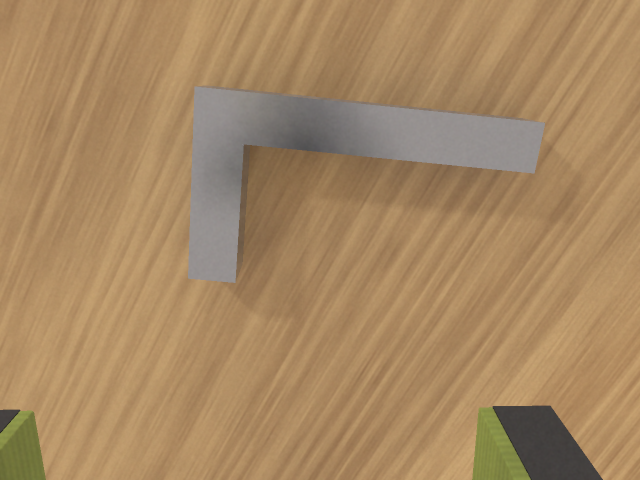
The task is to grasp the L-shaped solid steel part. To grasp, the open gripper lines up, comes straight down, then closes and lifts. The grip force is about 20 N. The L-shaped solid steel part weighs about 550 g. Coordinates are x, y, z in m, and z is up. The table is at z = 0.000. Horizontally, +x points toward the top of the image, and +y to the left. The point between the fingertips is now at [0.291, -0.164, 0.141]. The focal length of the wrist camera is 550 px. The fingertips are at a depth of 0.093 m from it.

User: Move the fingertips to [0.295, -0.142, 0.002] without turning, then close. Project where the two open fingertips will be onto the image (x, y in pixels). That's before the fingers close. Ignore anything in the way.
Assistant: [148, 221] and [327, 220]

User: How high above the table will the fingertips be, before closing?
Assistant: 0.002 m

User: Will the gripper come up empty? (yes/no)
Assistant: no

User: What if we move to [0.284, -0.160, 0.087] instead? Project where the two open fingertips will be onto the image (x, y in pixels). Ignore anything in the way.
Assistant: [126, 344] and [399, 342]
